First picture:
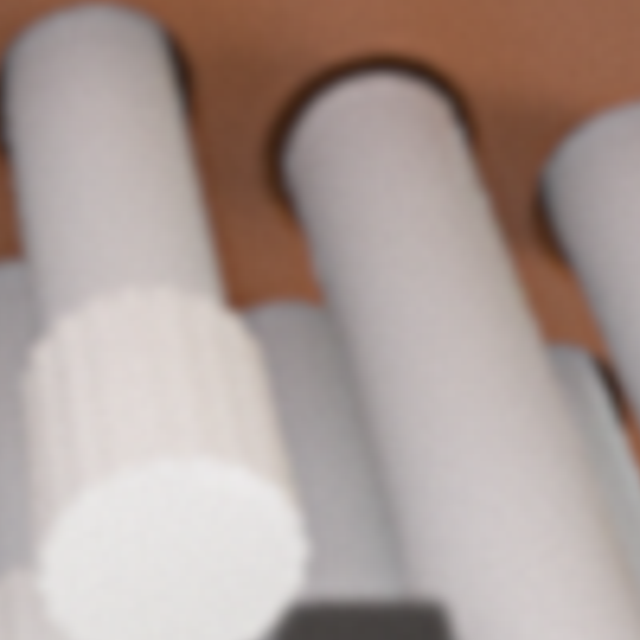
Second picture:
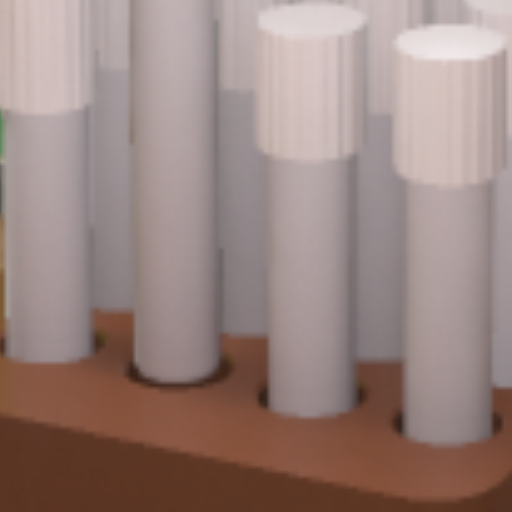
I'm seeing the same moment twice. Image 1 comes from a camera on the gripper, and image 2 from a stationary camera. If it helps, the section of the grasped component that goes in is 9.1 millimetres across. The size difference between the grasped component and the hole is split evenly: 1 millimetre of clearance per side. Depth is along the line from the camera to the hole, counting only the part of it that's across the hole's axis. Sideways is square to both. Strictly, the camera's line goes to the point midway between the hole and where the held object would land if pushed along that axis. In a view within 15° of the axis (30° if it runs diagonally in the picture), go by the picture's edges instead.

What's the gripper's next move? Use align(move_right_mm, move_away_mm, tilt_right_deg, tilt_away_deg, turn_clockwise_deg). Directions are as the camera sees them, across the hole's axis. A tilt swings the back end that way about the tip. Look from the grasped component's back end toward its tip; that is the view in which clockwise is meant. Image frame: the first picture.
align(-0.2, 0.5, 0, 0, 0)
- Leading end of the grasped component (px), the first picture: [369, 145]
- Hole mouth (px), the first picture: [368, 153]
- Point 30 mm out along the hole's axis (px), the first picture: [475, 472]
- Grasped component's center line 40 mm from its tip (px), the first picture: [524, 600]
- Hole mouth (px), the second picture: [179, 366]
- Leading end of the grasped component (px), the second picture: [177, 367]
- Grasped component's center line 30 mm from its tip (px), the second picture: [174, 97]
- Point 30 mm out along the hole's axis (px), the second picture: [175, 97]
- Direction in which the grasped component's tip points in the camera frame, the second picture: [-0.02, 0.96, 0.26]
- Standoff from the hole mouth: 0.02 cm
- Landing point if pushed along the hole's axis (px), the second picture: [177, 368]
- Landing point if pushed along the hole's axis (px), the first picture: [368, 144]
